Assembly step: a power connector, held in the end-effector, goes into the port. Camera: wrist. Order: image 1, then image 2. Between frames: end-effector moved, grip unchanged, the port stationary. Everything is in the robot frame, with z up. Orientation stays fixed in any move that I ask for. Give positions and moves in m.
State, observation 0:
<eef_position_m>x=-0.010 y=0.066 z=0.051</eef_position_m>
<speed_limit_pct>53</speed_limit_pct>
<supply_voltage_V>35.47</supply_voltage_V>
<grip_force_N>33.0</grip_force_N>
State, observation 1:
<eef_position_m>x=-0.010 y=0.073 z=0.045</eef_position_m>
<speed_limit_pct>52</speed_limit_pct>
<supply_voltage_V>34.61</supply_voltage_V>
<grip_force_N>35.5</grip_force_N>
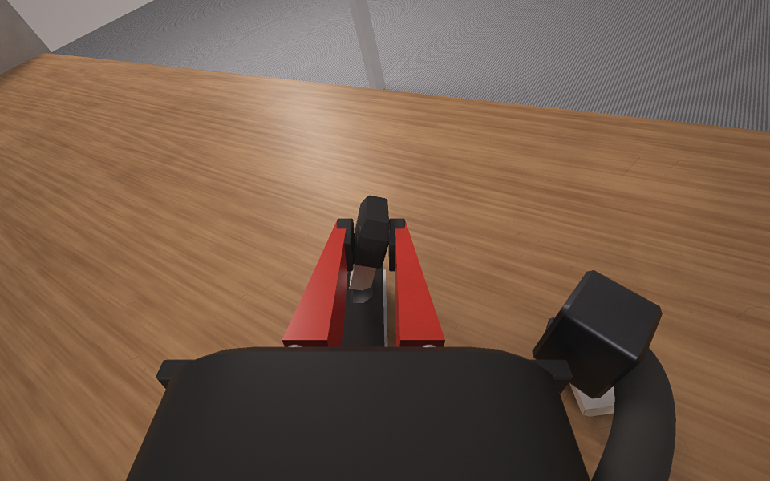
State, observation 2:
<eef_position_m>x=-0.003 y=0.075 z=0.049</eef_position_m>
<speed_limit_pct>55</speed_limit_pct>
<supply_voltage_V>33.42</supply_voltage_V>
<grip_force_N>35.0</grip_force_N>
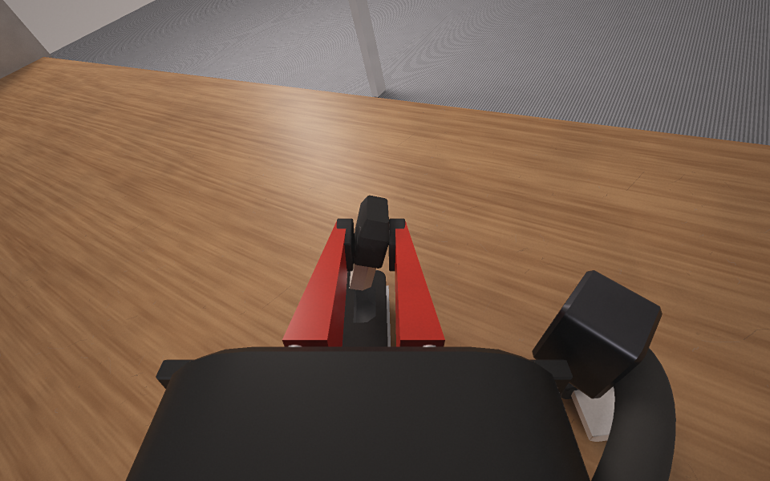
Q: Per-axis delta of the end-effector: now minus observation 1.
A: x=0.007 y=0.002 z=0.004
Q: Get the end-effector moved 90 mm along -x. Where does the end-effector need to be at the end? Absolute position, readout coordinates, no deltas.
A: x=-0.093 y=0.075 z=0.049
